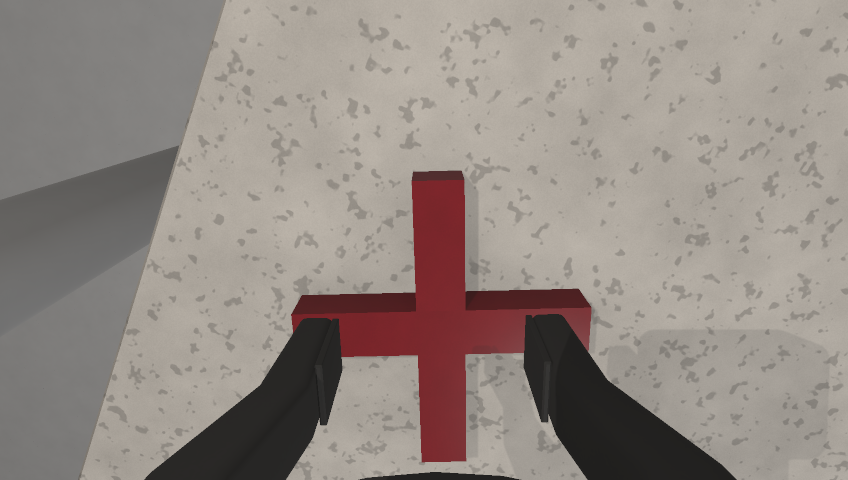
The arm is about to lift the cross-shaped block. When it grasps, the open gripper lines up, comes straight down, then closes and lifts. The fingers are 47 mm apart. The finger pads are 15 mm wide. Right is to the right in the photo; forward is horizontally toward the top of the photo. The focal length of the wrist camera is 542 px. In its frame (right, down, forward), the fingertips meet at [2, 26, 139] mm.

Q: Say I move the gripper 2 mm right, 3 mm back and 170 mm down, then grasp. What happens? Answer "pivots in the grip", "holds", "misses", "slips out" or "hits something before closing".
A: holds
